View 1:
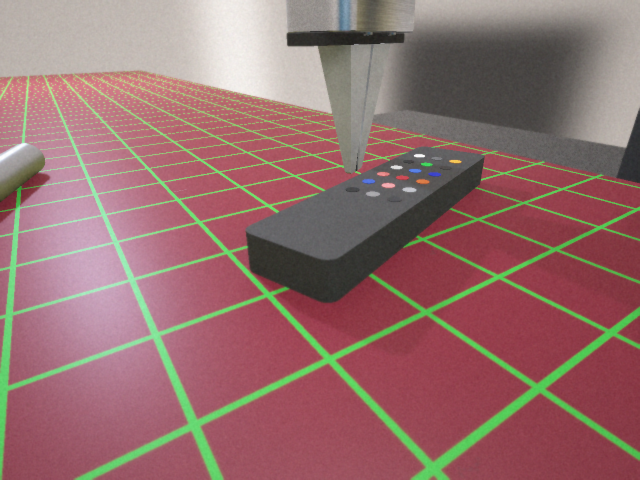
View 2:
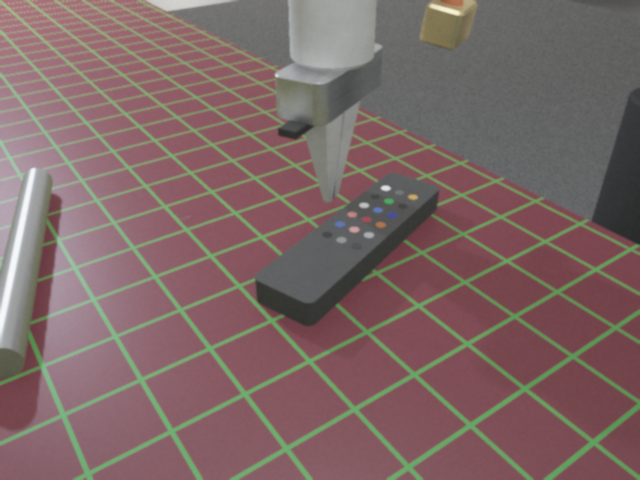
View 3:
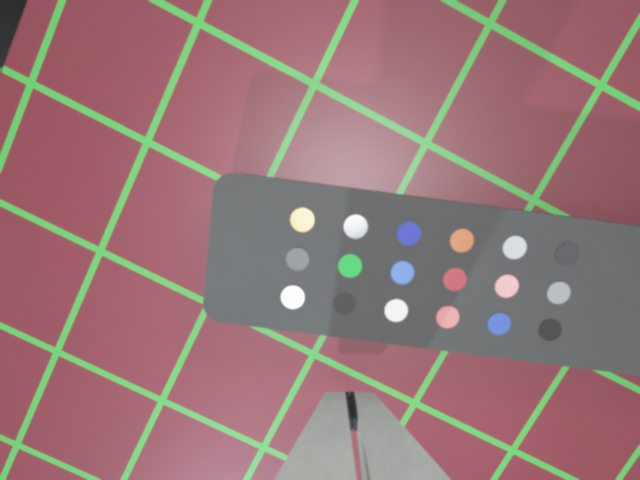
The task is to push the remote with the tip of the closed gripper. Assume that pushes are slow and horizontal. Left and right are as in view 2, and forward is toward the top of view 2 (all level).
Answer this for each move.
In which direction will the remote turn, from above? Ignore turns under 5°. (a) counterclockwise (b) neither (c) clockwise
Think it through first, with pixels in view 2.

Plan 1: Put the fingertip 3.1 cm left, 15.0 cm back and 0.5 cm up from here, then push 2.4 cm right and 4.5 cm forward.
Center of mass: (357, 238)
Path: (281, 321) to (322, 274)
Looking along the push, its line passes 0.1 cm right of the center of mass.
That leaves almost no lever to turn it.
Answer: b
